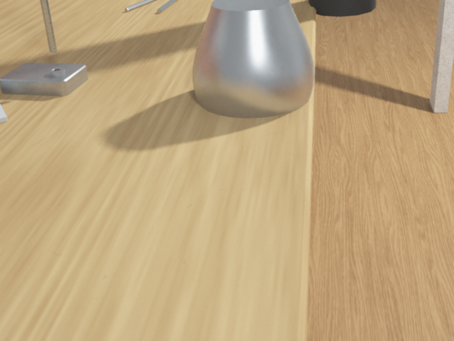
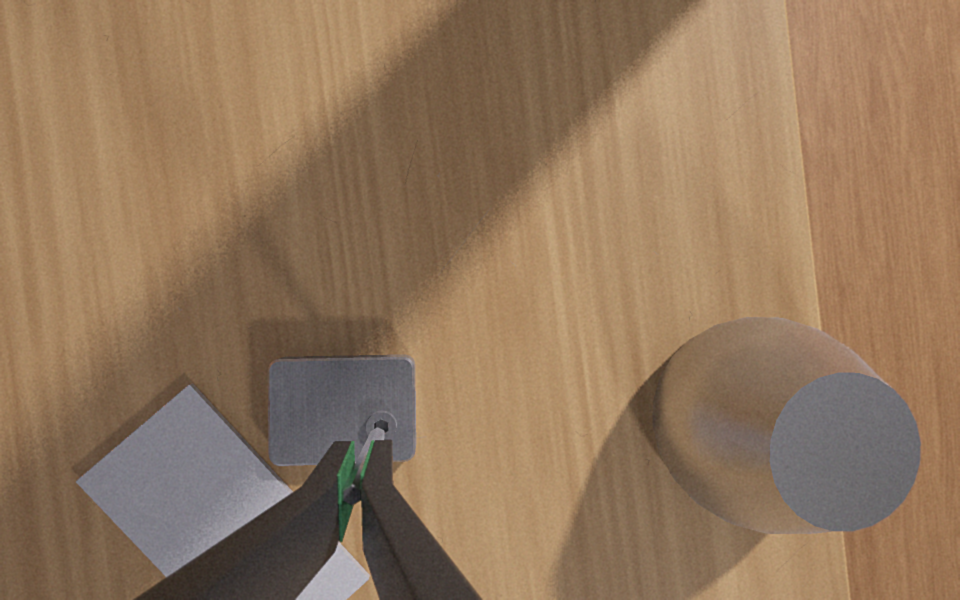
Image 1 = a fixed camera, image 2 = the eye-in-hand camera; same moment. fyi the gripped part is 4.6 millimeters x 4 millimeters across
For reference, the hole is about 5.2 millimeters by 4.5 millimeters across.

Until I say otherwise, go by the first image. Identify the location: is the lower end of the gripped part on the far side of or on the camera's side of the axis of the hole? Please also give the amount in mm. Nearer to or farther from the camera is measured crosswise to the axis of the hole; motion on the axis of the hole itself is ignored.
Far side, 0.2 mm

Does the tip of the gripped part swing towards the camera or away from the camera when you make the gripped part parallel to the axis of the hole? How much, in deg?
0 degrees

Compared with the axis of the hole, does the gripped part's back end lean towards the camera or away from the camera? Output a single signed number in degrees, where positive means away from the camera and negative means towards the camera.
0

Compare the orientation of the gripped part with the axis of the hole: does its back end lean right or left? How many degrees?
0 degrees
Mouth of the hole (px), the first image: (56, 69)
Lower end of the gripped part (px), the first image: (53, 51)
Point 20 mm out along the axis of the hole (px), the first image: (50, 38)
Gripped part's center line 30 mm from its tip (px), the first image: (44, 3)
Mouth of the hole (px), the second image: (381, 427)
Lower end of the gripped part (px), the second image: (377, 434)
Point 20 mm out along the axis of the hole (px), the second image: (374, 441)
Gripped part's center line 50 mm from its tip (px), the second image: (356, 483)
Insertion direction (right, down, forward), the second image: [-0.08, -0.01, 1.00]
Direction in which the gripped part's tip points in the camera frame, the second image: [-0.09, -0.01, 1.00]
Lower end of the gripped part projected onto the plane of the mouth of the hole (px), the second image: (381, 426)
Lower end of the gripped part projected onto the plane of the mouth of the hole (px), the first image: (56, 69)

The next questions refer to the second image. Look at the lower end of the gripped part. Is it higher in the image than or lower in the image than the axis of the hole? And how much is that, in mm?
Higher, 0.2 mm
